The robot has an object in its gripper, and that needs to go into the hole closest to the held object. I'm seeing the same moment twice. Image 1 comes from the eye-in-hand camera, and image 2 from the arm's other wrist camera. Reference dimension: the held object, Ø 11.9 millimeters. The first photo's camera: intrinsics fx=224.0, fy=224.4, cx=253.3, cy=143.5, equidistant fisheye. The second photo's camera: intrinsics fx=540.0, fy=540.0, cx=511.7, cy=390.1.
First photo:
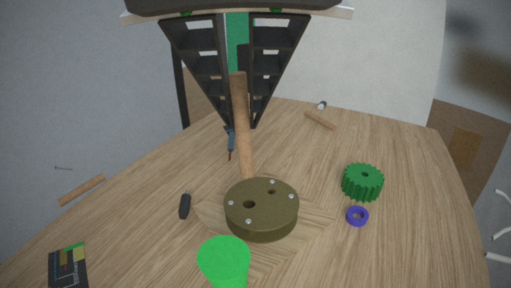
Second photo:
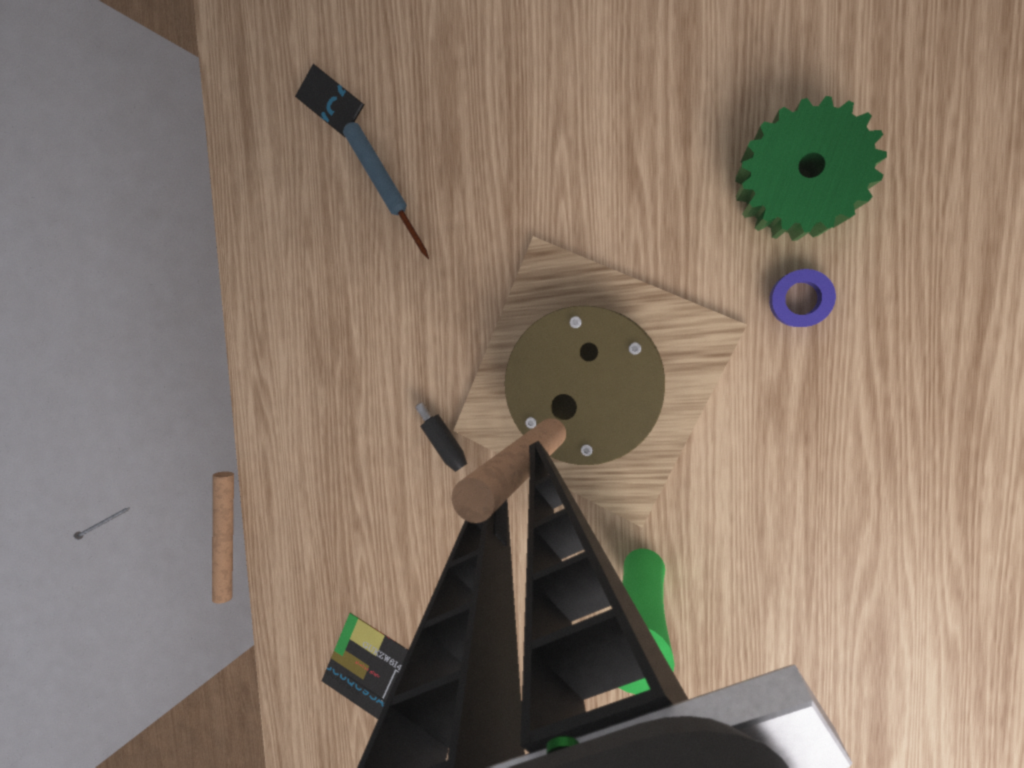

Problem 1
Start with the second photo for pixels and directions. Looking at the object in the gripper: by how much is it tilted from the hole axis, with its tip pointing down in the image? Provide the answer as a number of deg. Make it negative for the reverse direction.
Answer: -1
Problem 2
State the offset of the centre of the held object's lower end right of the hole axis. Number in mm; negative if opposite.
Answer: 2.8
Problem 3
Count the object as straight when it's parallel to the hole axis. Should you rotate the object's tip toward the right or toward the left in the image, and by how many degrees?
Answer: Toward the left, 2°
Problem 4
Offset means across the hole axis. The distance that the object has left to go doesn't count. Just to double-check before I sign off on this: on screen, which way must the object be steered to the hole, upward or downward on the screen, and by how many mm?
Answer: Upward, 4.3 mm
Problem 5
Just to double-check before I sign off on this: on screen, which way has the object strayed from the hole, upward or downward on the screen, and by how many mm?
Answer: Downward, 4.3 mm
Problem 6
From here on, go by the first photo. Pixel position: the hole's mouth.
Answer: [249, 203]
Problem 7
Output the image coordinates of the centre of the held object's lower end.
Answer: [247, 173]
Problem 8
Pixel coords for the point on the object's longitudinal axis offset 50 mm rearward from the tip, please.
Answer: [241, 118]
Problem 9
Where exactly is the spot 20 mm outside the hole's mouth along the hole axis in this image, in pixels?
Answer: [248, 188]
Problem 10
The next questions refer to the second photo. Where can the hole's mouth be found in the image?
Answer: [563, 407]
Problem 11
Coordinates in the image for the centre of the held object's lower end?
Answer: [551, 432]
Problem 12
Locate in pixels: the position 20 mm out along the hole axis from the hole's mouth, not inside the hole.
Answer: [555, 413]
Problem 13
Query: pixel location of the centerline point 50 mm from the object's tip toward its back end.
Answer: [513, 465]
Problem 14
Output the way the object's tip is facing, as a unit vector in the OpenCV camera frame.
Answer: [0.31, -0.13, 0.94]
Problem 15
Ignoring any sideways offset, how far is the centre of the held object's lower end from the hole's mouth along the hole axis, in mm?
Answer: 41.1 mm
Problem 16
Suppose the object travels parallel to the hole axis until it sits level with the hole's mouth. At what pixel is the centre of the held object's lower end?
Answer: [569, 416]
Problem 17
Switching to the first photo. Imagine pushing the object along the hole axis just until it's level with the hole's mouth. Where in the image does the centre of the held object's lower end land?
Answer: [249, 207]
